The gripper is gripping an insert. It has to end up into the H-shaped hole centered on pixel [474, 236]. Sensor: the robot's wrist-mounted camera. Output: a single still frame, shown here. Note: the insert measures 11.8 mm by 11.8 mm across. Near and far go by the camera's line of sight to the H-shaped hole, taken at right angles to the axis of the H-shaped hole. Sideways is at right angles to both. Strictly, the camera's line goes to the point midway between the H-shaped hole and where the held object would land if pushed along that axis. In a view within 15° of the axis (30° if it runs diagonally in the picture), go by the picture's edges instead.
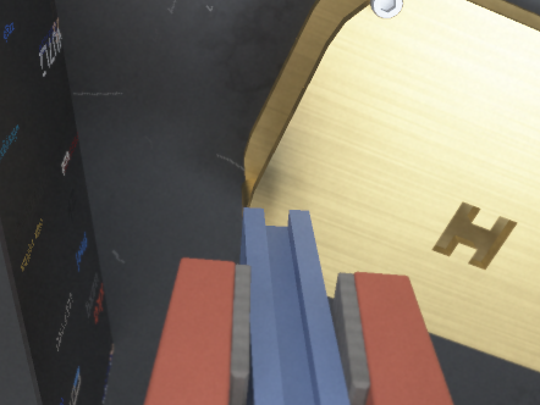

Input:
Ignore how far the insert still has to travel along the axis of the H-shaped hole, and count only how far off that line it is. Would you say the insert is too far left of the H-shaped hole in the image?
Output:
Yes
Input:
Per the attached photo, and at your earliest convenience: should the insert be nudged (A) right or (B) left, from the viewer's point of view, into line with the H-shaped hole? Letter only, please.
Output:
A
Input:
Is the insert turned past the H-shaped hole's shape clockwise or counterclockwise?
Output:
counterclockwise
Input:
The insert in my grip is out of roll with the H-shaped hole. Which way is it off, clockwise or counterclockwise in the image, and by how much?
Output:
Counterclockwise, by 20°.
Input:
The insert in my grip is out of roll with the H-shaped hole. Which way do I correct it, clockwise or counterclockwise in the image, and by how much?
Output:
Clockwise, by 20°.
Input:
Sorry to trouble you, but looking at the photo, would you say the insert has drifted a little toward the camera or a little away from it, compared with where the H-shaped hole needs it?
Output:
toward
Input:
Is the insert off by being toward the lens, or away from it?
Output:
Toward the lens, 19.9 mm.
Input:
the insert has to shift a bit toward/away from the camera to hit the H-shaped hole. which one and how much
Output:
away, 19.9 mm
